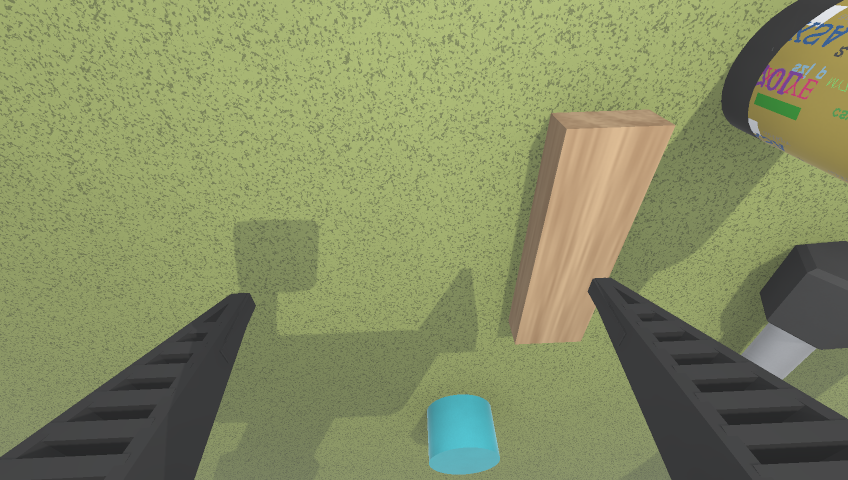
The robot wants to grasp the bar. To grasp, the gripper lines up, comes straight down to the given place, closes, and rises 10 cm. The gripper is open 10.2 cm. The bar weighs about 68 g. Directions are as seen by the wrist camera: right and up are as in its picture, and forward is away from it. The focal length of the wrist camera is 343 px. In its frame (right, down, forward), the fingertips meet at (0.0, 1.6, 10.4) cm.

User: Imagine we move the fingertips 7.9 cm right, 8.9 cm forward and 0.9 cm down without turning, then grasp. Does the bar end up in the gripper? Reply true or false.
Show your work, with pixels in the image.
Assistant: Open fingertips: (472, 287) and (653, 279)
Their height above the table: 1.5 cm
Way in: clear.
The fingers overlap it by 0.4 cm from their tips.
Width at the pads: 4.2 cm
Once gripped, the pads press on it head-on.
Weight: about 68 g
Center of mass: (568, 250), 2.0 cm horizontally from the middle of where it's gripped
The pads can hold that.
Answer: true

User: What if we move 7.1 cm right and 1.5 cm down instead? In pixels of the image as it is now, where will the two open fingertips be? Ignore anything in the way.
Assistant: (490, 347) and (824, 332)

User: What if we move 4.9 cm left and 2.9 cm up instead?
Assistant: (90, 203) and (428, 189)

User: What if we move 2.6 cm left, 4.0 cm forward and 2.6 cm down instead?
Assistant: (237, 345) and (480, 335)
